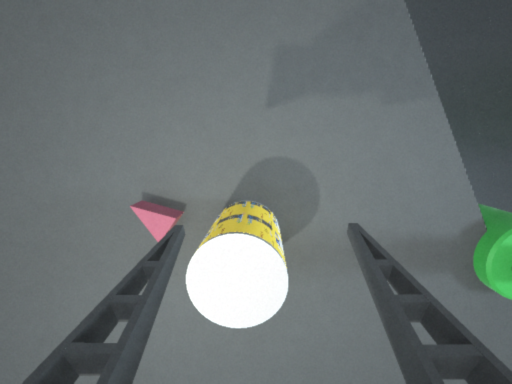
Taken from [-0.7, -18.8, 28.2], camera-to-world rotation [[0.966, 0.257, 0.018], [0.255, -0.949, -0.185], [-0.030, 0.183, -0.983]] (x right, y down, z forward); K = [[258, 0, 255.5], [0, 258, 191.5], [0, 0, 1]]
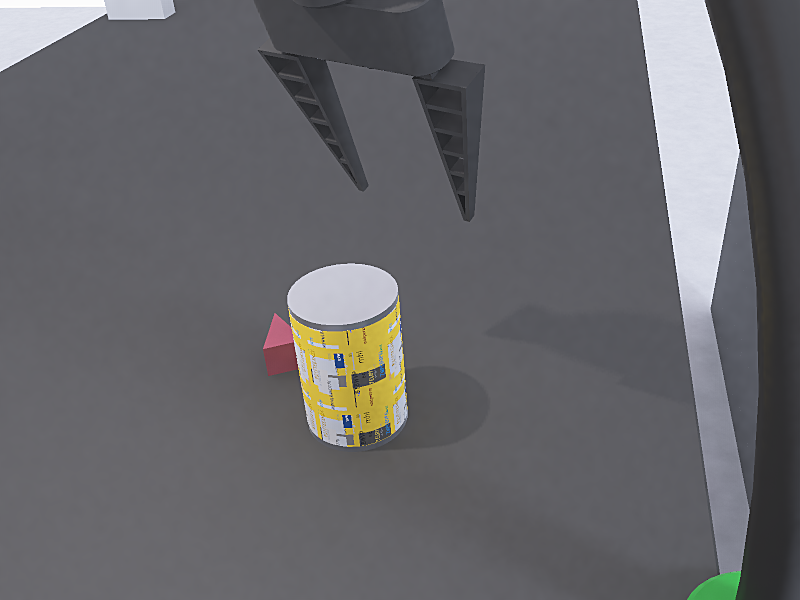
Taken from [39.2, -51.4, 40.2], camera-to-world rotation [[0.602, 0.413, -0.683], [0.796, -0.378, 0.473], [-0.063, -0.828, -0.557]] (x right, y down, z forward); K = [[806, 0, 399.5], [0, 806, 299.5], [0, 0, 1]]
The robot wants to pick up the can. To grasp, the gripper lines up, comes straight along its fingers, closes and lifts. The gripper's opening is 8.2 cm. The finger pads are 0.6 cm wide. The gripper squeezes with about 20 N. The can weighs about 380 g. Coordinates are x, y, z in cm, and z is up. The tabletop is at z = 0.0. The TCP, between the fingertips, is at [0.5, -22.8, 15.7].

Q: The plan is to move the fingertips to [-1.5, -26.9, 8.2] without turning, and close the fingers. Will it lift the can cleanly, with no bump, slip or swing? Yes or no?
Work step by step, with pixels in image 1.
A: Open fingertips: [178, 239] and [278, 238]
Their height above the table: 8.2 cm
Way in: a finger hits the can at [280, 269].
Answer: No

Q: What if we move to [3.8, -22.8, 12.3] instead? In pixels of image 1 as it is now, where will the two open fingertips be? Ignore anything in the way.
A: [250, 225] and [380, 223]

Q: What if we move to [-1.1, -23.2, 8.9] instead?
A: [190, 200] and [297, 198]
